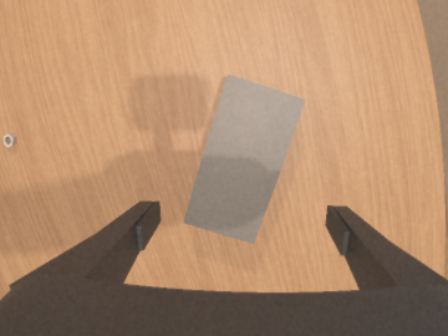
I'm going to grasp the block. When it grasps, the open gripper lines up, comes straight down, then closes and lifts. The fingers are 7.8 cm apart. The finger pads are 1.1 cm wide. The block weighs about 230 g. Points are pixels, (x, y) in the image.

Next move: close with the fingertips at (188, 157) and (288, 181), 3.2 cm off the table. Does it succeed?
Yes.
